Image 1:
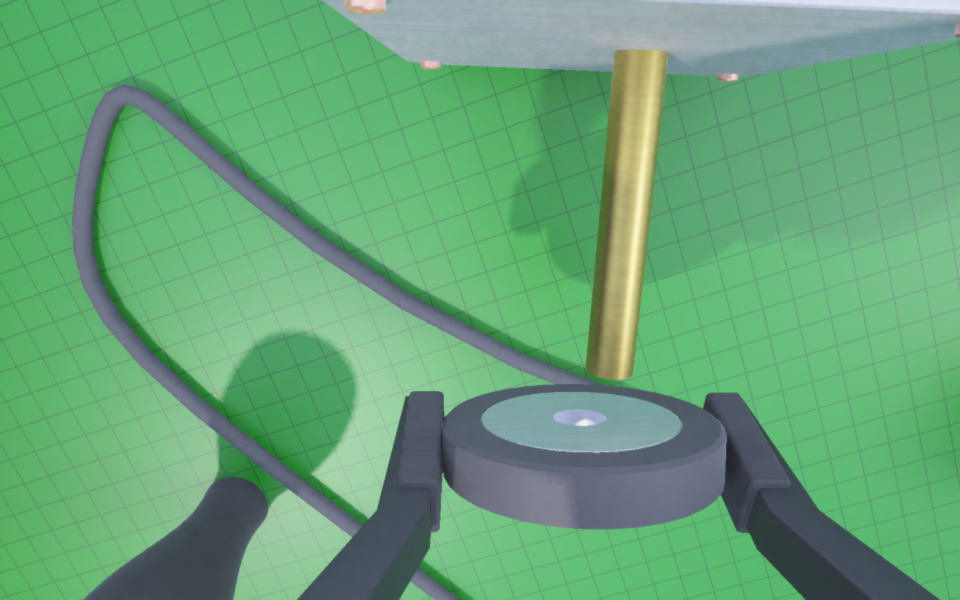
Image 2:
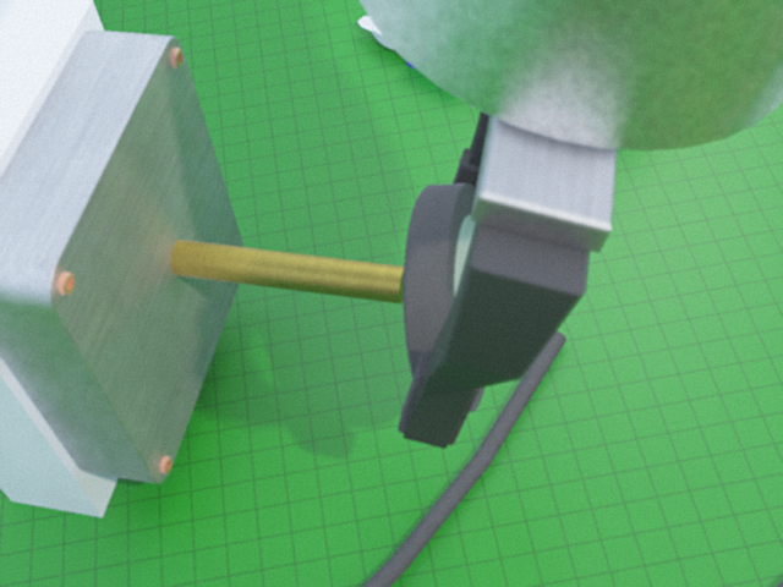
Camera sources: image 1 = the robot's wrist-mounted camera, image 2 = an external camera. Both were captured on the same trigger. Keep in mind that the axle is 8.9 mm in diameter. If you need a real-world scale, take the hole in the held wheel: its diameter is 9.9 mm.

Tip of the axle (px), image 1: x=609, y=370
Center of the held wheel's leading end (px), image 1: x=579, y=417
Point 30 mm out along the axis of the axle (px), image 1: x=595, y=509
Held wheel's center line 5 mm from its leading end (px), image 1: x=579, y=442
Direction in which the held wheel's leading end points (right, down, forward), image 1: [-0.02, -0.99, -0.12]
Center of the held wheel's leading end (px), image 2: x=431, y=298
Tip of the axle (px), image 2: x=403, y=285
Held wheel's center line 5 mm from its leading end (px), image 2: x=453, y=298
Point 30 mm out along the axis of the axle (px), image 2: x=530, y=301
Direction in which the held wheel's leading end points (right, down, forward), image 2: [-0.96, 0.01, 0.28]
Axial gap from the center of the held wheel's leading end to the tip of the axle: 8.1 mm
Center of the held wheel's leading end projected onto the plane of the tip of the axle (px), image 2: x=397, y=294
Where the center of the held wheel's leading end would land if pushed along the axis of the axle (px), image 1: x=582, y=377
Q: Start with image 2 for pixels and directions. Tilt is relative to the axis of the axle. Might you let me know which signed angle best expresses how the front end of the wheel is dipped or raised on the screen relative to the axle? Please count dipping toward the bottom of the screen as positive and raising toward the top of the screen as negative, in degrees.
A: +7.8°
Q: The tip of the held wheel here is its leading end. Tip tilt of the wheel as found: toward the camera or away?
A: As found, the tip is tilted 4.9° away from the camera.
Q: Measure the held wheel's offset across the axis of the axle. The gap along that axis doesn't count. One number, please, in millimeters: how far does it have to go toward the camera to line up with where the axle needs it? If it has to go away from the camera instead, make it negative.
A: -6.4 mm
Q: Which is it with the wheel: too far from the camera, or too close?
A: Too close to the camera, 6.4 mm.
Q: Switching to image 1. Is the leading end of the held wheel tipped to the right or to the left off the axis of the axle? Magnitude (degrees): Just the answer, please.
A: Left, 5.0 degrees
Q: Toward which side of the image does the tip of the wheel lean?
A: Left
